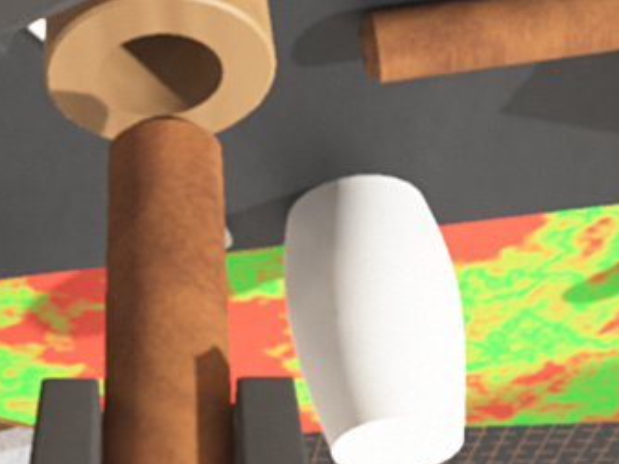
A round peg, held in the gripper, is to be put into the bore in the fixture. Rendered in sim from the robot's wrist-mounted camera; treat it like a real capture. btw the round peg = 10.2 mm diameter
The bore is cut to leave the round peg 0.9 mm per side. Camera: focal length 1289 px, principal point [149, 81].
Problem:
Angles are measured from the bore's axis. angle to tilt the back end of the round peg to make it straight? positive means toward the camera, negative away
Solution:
+2°
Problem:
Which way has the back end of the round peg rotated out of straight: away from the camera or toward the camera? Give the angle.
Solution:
Away from the camera, 2°
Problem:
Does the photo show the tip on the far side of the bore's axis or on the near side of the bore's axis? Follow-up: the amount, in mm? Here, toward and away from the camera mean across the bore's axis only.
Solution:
0 mm
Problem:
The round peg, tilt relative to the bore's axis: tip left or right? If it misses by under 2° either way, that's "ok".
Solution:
right
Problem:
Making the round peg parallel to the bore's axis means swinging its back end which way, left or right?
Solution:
right
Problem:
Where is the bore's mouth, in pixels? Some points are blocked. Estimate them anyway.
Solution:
[160, 76]
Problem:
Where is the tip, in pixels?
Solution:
[164, 136]
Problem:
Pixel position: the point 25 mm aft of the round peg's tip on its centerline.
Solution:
[167, 391]
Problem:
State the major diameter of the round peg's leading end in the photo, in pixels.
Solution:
72 px
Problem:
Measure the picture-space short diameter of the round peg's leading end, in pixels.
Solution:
42 px
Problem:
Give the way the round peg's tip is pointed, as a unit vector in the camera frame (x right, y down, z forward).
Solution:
[0.00, -0.78, 0.62]
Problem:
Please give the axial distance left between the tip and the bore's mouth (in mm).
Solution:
7 mm
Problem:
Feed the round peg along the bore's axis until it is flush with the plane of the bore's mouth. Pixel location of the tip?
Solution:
[160, 76]
